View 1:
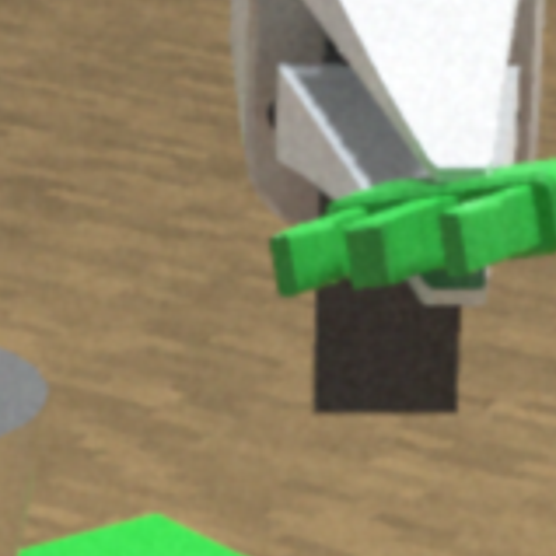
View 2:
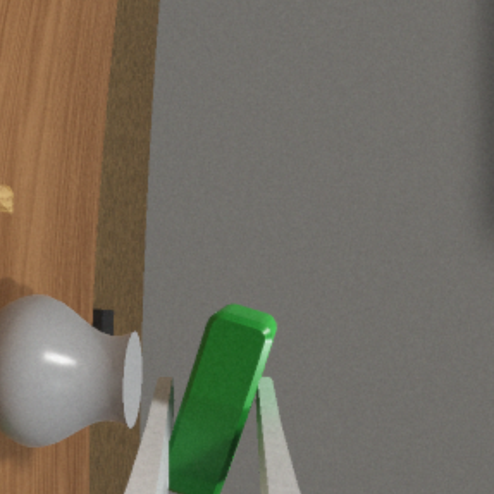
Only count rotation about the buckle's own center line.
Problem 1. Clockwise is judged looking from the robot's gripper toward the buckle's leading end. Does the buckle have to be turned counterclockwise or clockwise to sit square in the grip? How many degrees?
Counterclockwise, 17°
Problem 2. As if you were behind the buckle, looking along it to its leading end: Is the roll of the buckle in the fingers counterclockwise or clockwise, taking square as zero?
Clockwise
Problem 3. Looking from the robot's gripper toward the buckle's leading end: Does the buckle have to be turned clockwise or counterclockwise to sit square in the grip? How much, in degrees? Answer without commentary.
Counterclockwise, 17°
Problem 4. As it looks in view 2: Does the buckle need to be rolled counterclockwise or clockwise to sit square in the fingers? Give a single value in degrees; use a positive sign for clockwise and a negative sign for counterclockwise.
-17
